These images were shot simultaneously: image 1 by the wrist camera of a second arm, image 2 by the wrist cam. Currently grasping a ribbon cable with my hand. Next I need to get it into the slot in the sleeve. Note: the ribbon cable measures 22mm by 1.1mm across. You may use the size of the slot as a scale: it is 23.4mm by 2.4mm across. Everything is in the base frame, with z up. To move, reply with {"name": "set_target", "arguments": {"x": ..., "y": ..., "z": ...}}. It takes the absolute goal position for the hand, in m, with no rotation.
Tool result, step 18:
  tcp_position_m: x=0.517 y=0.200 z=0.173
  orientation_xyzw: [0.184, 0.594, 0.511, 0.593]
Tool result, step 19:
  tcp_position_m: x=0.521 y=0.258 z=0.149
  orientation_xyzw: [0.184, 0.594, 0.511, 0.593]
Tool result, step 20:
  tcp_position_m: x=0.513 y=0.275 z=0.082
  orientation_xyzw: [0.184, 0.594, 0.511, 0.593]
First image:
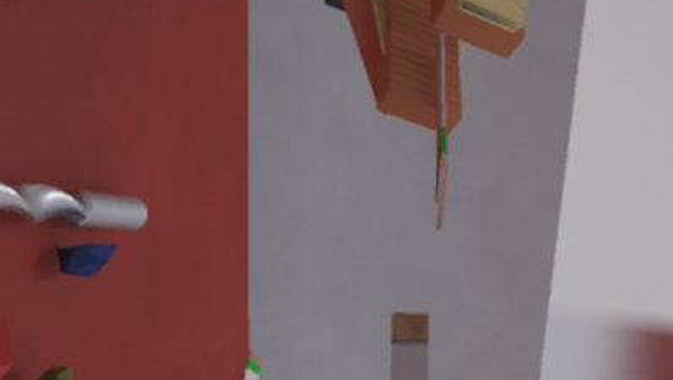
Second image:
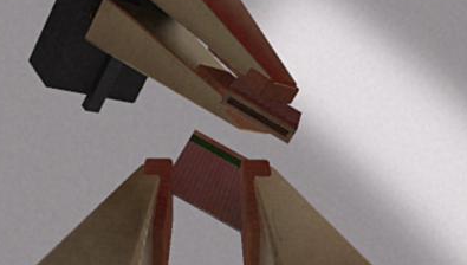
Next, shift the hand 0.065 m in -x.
{"name": "set_target", "arguments": {"x": 0.448, "y": 0.275, "z": 0.082}}
